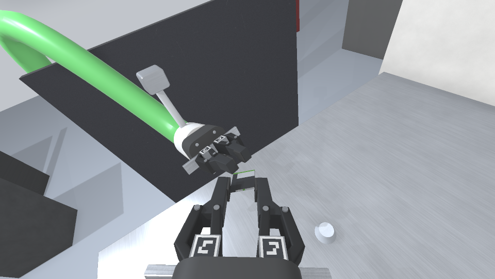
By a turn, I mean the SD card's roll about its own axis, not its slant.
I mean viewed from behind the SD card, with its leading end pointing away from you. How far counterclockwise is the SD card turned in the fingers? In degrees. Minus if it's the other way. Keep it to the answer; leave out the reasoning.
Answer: 14
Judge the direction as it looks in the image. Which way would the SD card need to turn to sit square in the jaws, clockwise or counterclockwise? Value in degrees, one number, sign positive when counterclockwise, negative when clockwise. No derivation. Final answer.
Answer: -14
